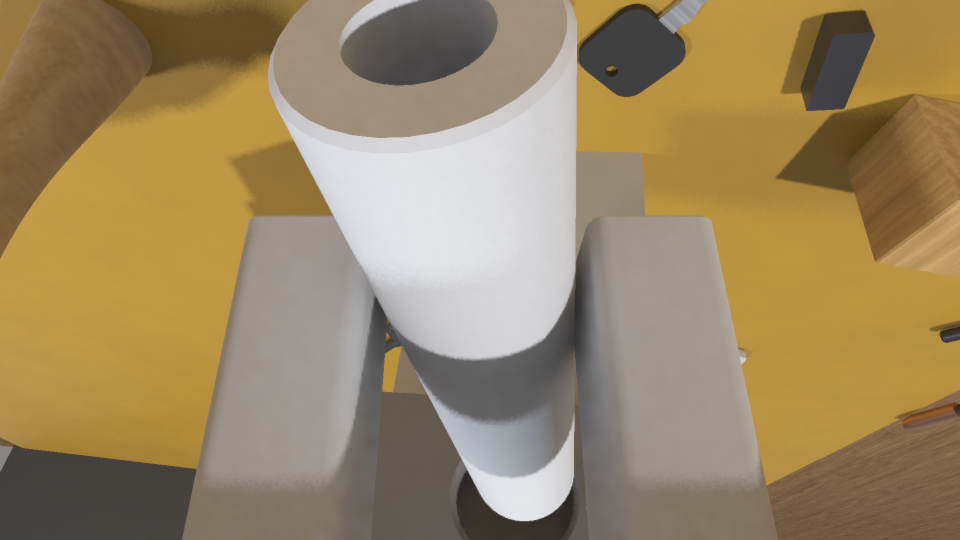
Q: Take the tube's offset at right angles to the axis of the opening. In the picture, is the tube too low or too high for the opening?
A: It's too high in the picture.

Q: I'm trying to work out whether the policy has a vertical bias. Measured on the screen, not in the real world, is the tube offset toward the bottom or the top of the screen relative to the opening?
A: Top

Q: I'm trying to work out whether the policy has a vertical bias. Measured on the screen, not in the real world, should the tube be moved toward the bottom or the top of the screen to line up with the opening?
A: Bottom

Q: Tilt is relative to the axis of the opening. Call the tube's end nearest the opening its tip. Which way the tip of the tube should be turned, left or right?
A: It should be turned to the left.

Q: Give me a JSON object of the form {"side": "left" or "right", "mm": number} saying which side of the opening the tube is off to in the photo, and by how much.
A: {"side": "right", "mm": 2.4}

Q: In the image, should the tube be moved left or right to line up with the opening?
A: Left
